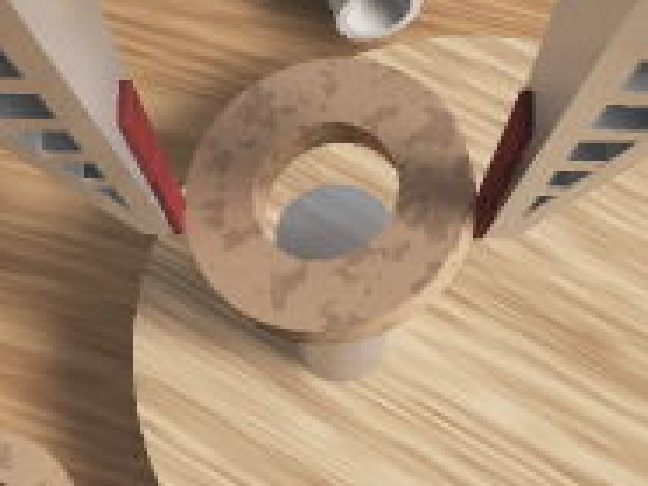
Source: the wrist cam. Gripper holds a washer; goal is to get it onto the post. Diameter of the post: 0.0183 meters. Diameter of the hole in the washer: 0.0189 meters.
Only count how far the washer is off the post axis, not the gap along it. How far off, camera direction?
6 mm too close to the camera.
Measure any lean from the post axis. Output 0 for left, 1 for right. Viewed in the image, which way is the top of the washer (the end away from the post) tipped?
0
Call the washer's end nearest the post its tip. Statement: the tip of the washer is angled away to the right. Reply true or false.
true
